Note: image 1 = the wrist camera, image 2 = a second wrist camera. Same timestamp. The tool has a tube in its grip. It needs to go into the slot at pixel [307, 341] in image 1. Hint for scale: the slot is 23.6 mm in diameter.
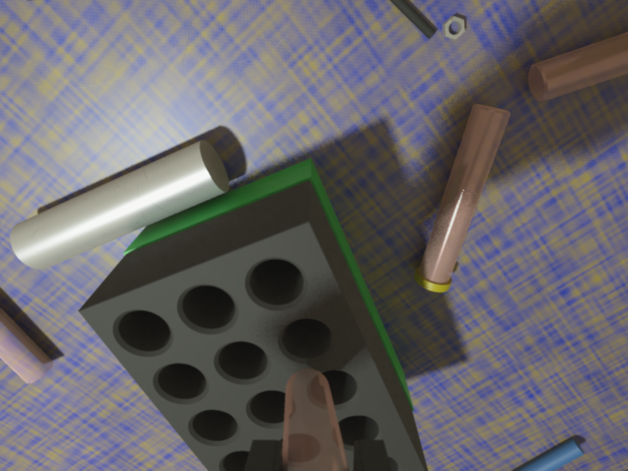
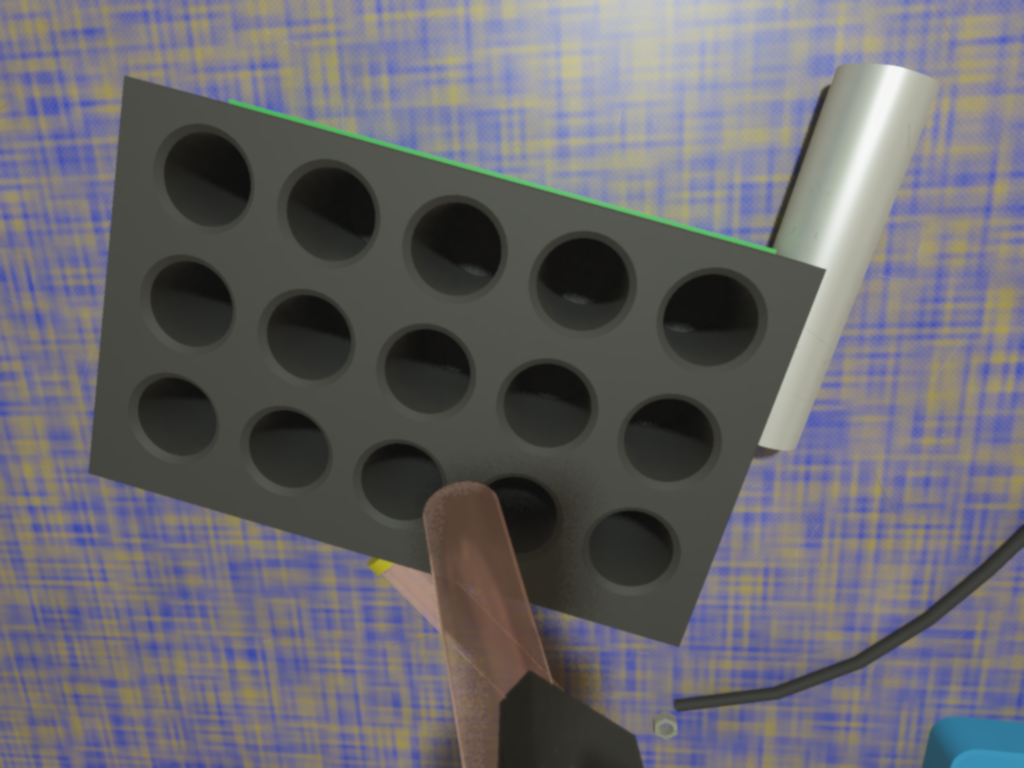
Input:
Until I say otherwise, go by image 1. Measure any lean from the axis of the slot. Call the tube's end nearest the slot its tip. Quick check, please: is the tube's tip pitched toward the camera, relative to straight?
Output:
No
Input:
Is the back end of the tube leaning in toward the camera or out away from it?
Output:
toward
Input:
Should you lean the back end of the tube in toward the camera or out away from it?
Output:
away
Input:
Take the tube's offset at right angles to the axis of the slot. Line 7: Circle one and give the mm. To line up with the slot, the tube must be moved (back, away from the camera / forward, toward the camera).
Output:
Forward, toward the camera, 15 mm
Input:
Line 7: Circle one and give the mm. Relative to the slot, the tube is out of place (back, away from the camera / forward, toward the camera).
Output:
Back, away from the camera, 15 mm
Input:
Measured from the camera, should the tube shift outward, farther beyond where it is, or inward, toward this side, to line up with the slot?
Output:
Inward
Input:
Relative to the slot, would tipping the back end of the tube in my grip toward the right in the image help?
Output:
No
